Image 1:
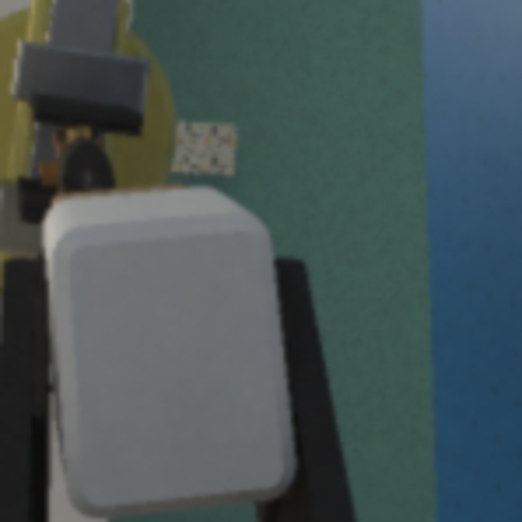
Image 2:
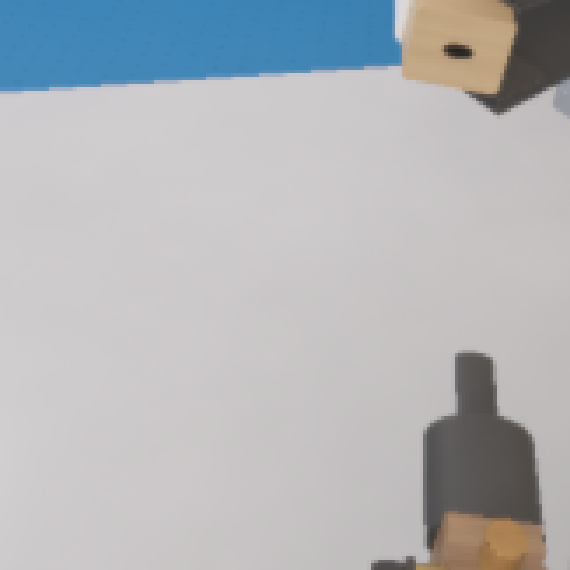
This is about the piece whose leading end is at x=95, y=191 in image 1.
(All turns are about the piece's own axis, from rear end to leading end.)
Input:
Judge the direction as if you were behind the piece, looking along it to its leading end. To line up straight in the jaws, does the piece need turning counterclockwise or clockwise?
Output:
counterclockwise
